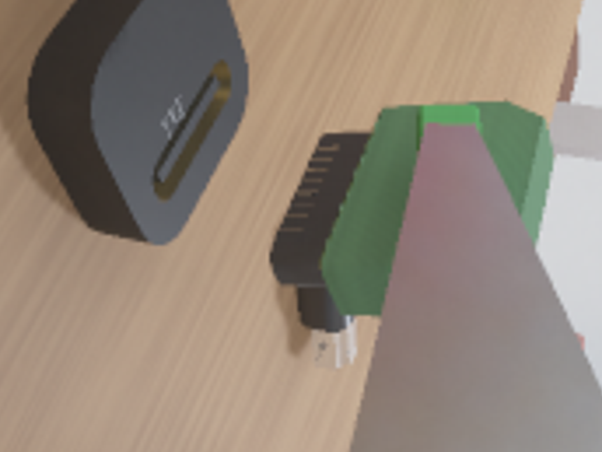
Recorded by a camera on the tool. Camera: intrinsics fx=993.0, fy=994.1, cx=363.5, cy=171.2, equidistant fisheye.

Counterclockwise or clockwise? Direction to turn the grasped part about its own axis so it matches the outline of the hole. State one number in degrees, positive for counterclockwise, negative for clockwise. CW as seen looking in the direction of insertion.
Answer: 4.9
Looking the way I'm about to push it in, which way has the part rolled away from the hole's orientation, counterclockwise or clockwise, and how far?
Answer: Clockwise, 4.9°.
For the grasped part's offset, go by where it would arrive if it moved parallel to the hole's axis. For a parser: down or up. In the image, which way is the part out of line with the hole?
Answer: down
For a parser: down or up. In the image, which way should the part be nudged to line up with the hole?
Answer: up
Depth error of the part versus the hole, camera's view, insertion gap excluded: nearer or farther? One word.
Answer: nearer
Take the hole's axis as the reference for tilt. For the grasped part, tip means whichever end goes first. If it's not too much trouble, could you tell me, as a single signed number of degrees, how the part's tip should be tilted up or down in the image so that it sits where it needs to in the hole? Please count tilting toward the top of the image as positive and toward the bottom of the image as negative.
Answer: +9.7°
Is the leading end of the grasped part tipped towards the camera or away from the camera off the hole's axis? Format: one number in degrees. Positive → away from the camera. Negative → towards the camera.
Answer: 5.0
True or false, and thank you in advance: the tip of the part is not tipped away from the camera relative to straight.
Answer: False
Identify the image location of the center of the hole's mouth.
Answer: (194, 128)
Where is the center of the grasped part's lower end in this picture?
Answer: (305, 206)
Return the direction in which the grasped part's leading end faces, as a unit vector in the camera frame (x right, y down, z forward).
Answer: [-0.92, 0.02, 0.40]
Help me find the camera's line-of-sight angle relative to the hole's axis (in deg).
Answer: 61.0 degrees
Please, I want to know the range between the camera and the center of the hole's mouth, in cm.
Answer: 16.6 cm
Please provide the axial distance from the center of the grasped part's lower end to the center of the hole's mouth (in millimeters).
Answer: 24.6 mm
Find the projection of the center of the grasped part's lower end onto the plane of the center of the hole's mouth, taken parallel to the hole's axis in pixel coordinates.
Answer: (165, 180)
